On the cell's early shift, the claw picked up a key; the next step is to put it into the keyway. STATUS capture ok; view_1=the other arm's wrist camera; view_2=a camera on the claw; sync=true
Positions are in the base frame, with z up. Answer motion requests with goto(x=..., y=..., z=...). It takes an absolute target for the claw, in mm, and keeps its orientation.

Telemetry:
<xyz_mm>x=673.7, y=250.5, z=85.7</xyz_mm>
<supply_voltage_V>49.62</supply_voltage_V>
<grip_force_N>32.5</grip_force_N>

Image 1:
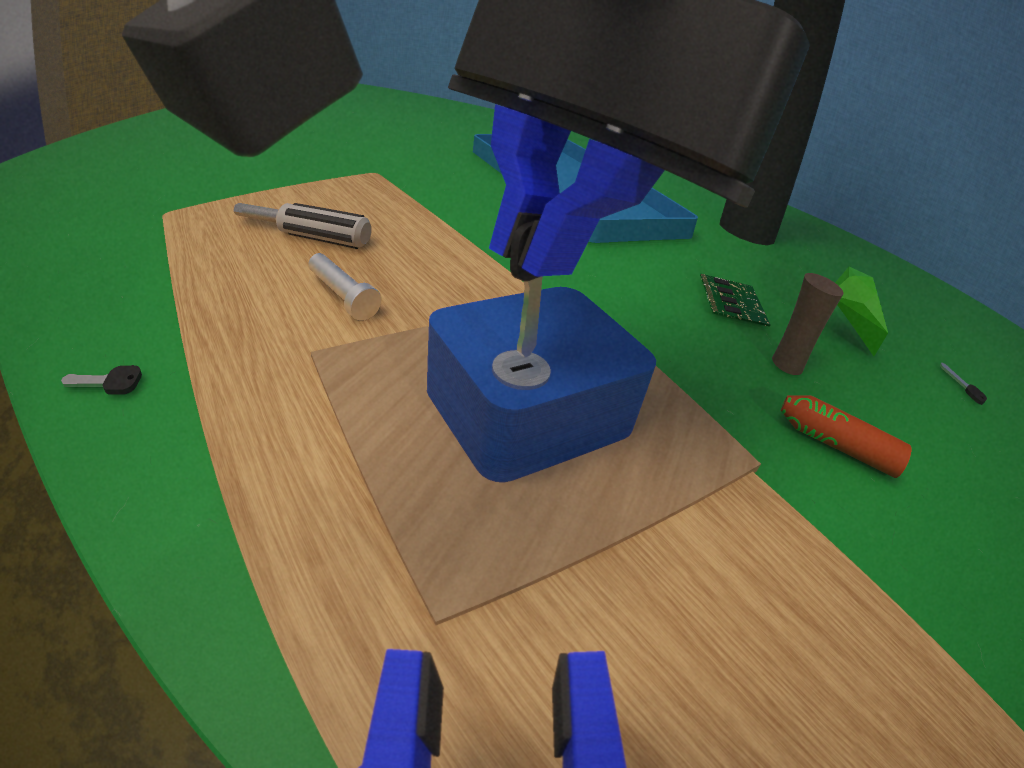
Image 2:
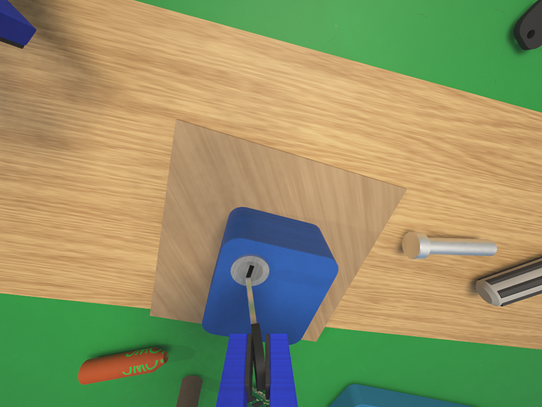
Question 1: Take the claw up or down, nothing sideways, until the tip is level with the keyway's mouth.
goto(x=673.7, y=250.5, z=79.3)
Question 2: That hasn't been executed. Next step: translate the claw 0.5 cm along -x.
goto(x=668.7, y=250.5, z=85.7)
